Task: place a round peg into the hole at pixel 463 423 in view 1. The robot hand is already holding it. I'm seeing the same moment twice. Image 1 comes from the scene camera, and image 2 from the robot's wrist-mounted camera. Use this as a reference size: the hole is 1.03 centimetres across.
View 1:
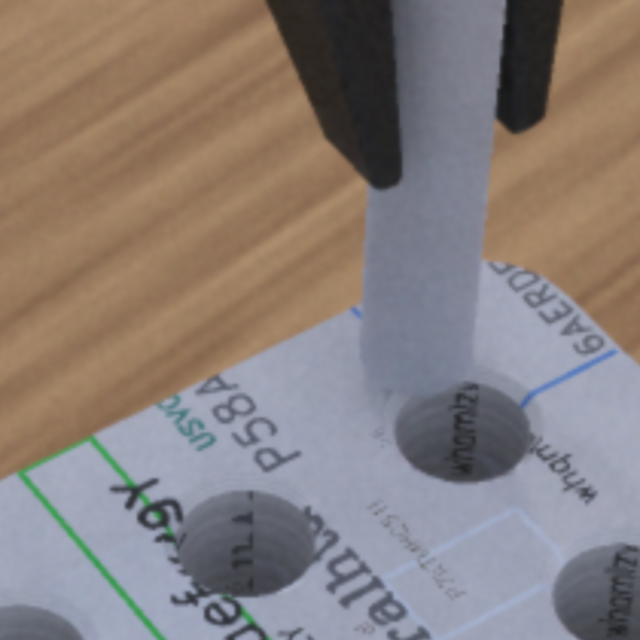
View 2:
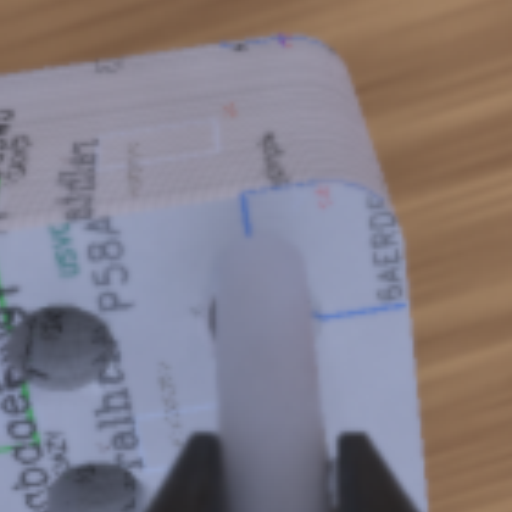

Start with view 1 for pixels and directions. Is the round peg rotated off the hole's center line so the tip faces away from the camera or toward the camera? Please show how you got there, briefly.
If it were straight, the round peg would be seen about 44° from end-on
It's seen about 38° from end-on
Its back end leans 44 - 38 = 6° toward the camera, so its tip points away from the camera
Answer: Away

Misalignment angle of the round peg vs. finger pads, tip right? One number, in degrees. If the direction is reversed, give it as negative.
-2

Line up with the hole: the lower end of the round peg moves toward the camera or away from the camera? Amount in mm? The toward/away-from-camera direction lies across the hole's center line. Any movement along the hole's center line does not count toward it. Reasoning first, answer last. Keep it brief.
View 1: tip at [415, 358], hole at [463, 423]
View 2: tip at [259, 264], hole at [261, 323]
Let g be the gap along the axis, d the offset away from view 1's camera, and s the offset to the right in view 1
s ≈ -3.8 mm
In view 1 it looks 4.7 mm out along the axis: 0.68 g + 0.74 d + 0.01 s = 4.7
In view 2 it looks -5.4 mm out along the axis: 0.6 g - 0.64 d + 0.49 s = -5.4
Solving: g = 0.5 mm, d = 6.0 mm
Answer: Toward, 6.0 mm
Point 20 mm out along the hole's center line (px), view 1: [475, 231]
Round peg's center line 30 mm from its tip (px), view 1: [434, 90]
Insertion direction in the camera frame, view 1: [-0.01, 0.67, 0.74]
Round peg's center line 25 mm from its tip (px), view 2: [273, 471]
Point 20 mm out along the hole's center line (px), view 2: [280, 470]
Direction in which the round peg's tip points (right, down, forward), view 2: [-0.06, -0.48, 0.87]
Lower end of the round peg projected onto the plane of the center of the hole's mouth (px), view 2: [259, 261]
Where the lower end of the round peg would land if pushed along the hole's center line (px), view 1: [415, 362]

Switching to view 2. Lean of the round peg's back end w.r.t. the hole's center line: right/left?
Left

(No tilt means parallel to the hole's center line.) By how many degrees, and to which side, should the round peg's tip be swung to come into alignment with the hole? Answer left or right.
3 degrees, left
